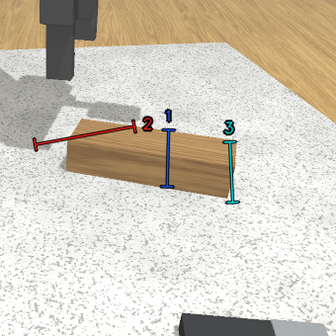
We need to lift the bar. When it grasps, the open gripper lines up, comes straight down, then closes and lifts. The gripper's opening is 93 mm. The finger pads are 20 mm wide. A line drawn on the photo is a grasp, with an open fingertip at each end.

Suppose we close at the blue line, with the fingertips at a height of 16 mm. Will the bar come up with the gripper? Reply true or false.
true
